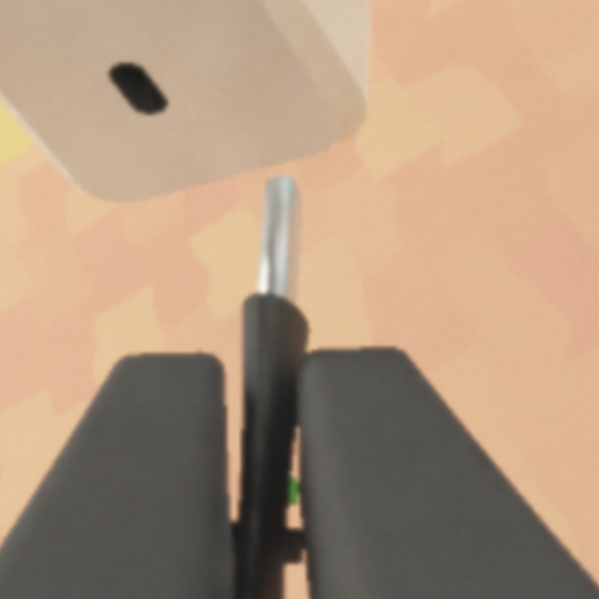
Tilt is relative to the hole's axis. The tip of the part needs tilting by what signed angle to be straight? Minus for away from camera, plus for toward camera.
-15°
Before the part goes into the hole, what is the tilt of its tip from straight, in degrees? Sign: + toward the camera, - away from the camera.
+15°
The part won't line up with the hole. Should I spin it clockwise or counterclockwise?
Spin it 16° counterclockwise.
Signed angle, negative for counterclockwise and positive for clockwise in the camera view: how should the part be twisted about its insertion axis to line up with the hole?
-16°
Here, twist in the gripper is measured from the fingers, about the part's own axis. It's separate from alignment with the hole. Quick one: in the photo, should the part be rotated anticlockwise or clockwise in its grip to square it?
It should be rotated clockwise in its grip.
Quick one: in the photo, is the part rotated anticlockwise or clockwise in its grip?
It's rotated anticlockwise in its grip.
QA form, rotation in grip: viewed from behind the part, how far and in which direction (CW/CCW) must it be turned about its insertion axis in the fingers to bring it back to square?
10° CW
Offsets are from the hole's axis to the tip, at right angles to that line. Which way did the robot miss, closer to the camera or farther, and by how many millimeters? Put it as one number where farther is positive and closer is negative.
-1.9 mm
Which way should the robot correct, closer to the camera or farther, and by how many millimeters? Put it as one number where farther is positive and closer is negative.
+1.9 mm
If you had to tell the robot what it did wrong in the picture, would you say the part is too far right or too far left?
I'd say it's too far right.
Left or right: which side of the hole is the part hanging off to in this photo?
right
